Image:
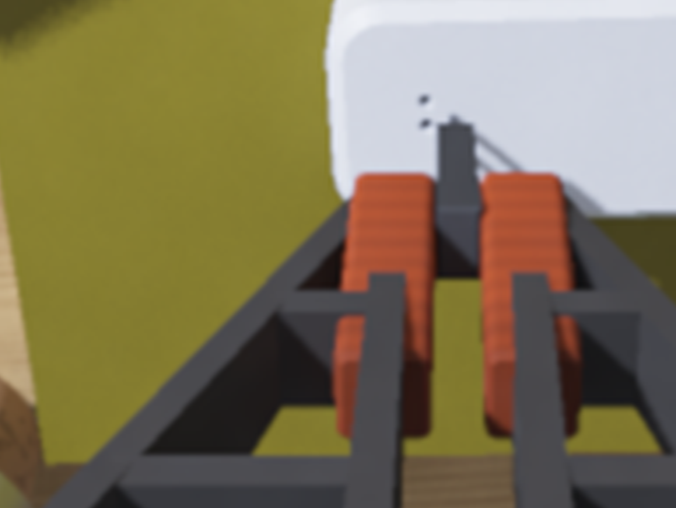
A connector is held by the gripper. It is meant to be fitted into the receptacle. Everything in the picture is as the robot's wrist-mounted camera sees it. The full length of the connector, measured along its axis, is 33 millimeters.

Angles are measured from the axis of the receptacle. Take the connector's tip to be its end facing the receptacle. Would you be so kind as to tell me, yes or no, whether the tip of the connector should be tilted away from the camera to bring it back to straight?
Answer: No
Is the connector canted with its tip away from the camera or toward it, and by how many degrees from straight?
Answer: Tip away from the camera, 11°
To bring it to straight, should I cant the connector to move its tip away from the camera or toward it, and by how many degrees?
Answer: Tip toward the camera, 11°
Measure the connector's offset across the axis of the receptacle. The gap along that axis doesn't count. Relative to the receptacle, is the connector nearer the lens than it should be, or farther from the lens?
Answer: Farther
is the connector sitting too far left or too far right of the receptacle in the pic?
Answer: too far right
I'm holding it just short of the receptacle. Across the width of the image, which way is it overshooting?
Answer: To the right.
